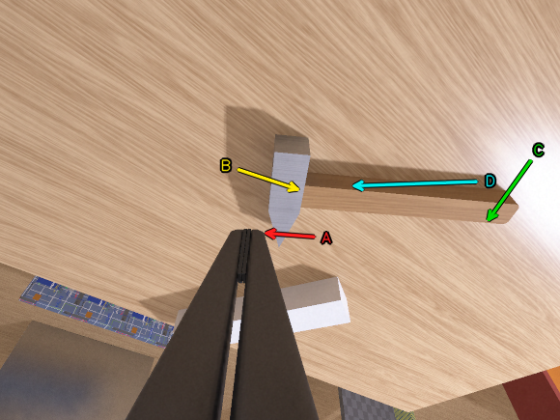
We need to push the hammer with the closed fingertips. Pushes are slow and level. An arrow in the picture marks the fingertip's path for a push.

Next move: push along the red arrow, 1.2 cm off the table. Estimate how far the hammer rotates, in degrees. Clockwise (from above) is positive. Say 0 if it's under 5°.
18
